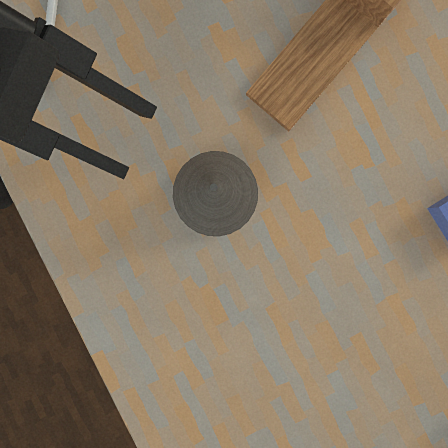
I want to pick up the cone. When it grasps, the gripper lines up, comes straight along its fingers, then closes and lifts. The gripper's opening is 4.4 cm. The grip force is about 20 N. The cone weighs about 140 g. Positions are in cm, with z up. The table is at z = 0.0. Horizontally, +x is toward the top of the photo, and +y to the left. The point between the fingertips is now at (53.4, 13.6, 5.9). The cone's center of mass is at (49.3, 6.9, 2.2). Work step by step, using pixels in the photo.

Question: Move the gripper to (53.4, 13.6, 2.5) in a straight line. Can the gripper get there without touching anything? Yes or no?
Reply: Path of the gripper's tip: (135, 141) to (141, 147)
Height above the table: 5.9 cm to 2.5 cm
Nothing is in the way.
Answer: Yes
